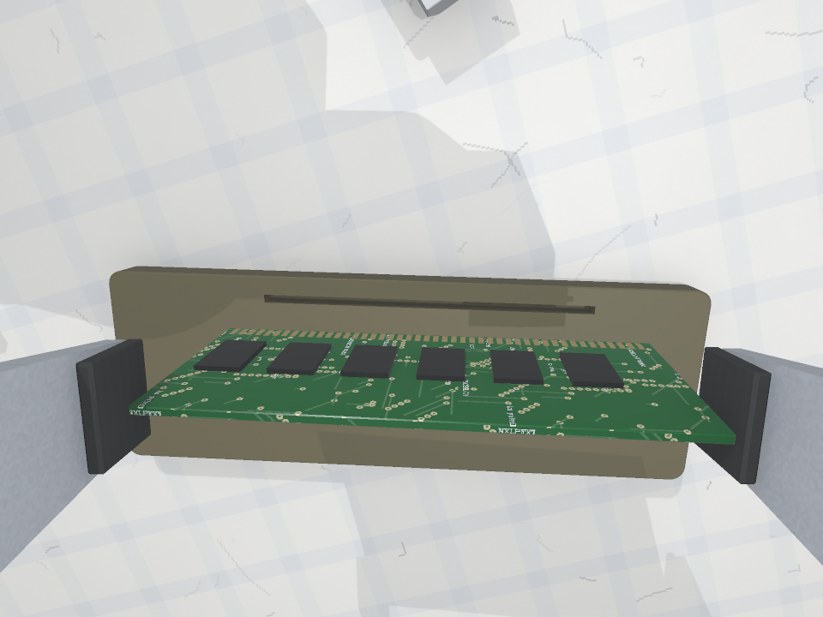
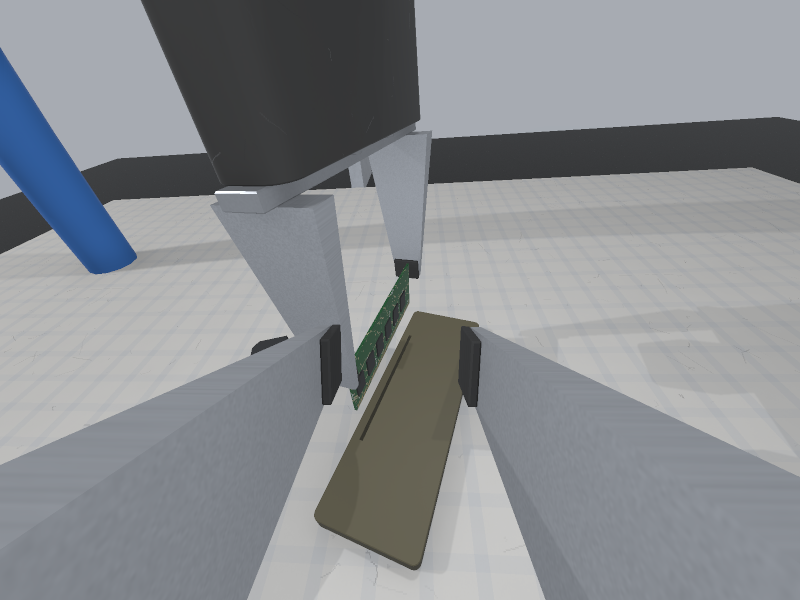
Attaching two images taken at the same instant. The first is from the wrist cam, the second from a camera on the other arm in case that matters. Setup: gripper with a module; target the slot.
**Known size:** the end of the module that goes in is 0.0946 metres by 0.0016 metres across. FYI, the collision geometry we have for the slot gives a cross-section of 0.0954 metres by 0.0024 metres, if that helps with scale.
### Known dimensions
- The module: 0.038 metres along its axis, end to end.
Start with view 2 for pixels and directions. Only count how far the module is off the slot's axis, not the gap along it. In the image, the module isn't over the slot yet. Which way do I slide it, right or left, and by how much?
Left, 1.0 mm
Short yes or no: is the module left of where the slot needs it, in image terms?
No
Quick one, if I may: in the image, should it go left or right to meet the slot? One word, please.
left
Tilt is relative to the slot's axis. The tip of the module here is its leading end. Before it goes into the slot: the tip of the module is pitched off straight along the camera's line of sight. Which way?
Away from the lens
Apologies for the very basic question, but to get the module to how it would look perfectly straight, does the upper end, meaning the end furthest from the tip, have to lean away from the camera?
Yes
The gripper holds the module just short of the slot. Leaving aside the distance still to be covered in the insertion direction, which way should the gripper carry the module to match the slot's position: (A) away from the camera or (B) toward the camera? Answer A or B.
B
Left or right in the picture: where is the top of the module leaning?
Right
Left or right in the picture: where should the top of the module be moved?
Left
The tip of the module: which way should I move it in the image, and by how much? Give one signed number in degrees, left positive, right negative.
-2°
